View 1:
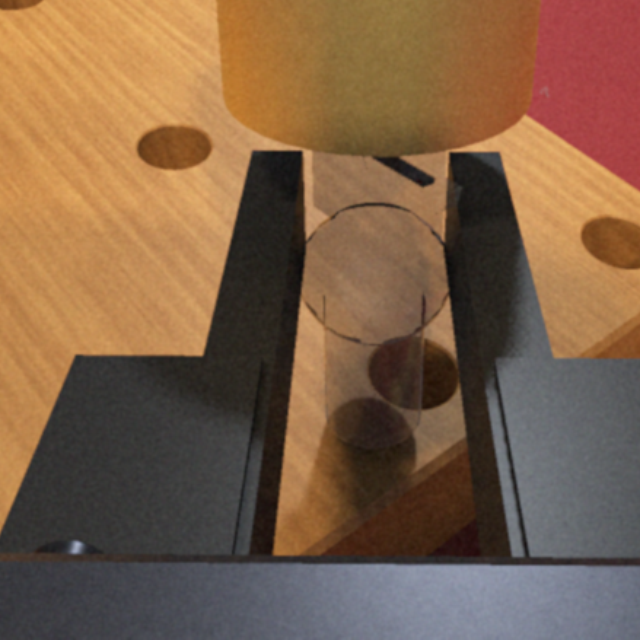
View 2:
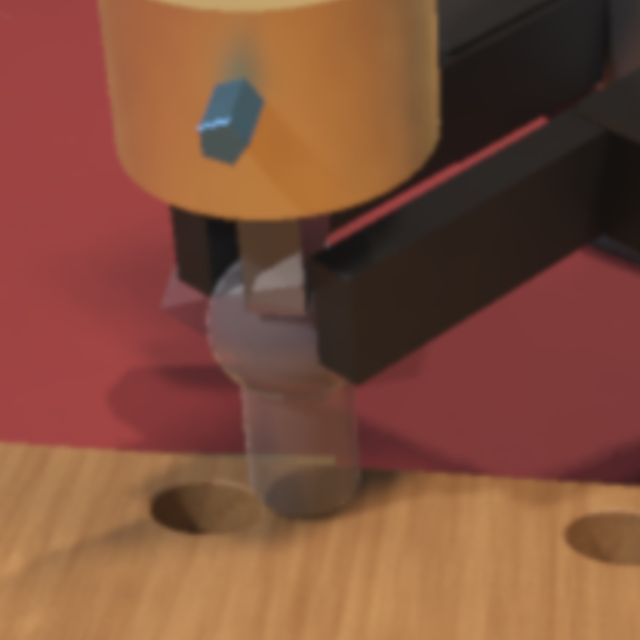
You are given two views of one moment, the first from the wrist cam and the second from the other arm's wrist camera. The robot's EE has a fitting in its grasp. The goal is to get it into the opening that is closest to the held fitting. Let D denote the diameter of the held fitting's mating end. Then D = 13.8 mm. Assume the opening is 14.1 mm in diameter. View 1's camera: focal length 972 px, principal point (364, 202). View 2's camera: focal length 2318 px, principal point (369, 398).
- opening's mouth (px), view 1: (414, 372)
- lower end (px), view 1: (373, 416)
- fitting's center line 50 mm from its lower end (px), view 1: (376, 97)
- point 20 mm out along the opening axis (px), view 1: (432, 281)
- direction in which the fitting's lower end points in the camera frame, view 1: [0.00, 0.87, 0.49]
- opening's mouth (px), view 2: (206, 506)
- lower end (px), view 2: (305, 482)
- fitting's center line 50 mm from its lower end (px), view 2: (278, 139)
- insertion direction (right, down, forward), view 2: [-0.04, 0.90, 0.43]
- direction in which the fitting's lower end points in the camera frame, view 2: [0.04, 0.79, 0.61]
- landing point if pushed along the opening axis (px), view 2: (304, 499)
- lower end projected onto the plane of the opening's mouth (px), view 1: (371, 426)

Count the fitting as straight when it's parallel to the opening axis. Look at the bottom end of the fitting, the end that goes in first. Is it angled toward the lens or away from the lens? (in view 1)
toward

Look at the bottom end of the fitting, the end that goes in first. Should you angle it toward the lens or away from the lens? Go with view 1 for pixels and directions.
away

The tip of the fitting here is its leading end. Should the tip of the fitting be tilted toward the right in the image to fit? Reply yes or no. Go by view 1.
no

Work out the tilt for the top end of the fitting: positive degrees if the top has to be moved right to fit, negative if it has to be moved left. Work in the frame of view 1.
+7°

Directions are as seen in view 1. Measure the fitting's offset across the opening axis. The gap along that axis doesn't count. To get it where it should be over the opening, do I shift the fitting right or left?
right

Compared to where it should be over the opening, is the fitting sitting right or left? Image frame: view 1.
left

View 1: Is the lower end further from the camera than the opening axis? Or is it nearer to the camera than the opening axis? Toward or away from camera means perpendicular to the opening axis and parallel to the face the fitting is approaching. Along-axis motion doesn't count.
nearer

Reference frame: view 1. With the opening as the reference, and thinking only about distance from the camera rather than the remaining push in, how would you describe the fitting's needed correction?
Further from the camera

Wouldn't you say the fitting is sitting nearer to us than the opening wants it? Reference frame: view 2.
No
